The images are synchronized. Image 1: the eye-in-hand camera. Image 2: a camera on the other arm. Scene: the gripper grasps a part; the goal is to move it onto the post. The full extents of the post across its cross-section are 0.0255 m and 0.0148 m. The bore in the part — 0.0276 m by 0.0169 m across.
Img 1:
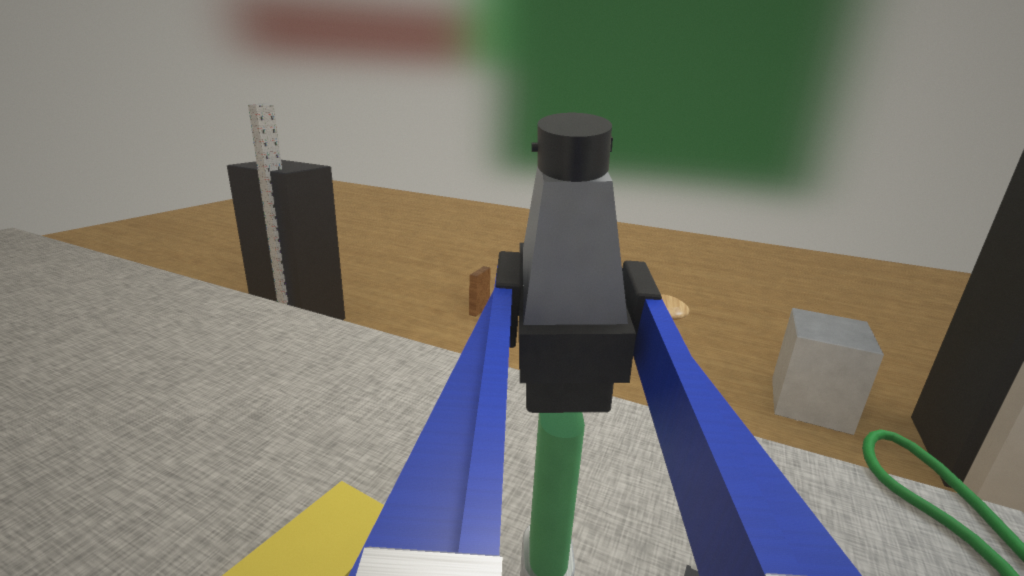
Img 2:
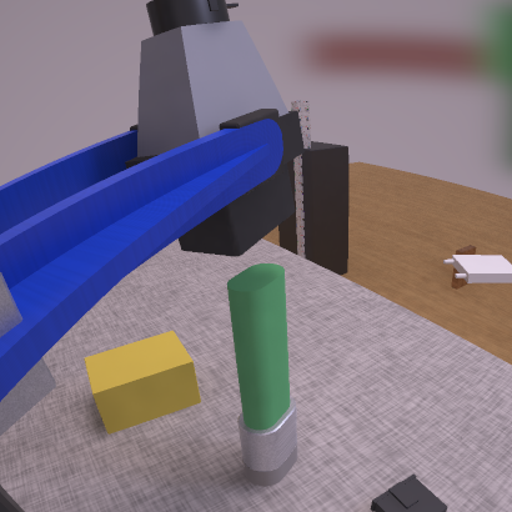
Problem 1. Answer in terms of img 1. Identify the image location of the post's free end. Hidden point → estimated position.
(561, 413)
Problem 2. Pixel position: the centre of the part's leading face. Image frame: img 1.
(564, 373)
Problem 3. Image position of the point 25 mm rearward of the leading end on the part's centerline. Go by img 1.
(567, 307)
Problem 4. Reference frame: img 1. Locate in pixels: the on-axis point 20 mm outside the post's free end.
(566, 363)
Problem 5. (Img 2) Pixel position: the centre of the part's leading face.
(240, 229)
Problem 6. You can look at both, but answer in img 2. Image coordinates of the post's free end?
(256, 276)
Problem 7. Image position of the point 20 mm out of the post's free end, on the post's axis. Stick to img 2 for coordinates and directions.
(252, 224)
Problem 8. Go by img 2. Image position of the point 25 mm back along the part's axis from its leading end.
(223, 159)
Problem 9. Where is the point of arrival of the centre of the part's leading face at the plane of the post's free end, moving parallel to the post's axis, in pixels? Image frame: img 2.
(244, 282)
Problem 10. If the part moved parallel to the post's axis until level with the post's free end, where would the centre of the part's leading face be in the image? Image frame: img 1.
(559, 424)
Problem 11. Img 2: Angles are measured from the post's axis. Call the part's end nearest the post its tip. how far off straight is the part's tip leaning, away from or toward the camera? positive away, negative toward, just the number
+4°
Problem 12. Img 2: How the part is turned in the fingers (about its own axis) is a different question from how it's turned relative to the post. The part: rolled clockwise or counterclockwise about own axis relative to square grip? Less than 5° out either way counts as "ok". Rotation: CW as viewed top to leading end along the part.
ok
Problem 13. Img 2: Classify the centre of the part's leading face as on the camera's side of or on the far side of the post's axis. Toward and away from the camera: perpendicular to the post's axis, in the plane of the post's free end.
camera's side
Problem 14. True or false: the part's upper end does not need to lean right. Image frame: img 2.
false
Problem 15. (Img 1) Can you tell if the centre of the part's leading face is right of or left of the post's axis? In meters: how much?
0.0003 m left
